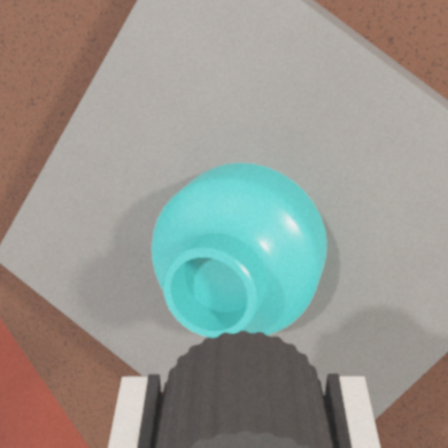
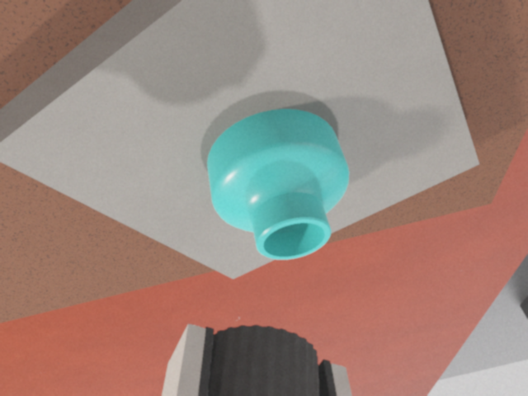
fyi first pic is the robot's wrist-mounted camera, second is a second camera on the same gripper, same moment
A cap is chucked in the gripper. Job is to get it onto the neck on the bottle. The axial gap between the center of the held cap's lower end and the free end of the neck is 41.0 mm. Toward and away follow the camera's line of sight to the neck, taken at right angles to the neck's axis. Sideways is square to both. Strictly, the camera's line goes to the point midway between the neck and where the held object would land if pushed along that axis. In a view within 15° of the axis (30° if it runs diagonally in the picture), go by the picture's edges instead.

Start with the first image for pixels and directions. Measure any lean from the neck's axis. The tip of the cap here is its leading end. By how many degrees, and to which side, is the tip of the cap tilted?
16° to the left
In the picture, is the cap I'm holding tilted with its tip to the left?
Yes
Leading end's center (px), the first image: (242, 397)
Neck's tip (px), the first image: (208, 294)
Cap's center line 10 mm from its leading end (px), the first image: (243, 433)
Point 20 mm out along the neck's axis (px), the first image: (182, 331)
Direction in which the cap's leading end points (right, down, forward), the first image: [-0.03, -0.34, 0.94]
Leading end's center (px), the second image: (259, 354)
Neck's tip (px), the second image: (294, 240)
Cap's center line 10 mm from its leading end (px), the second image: (257, 389)
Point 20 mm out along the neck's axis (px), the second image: (307, 290)
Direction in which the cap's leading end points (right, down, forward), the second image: [0.07, -0.69, 0.72]
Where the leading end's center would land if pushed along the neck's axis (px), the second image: (239, 236)
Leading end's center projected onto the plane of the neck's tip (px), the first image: (283, 304)
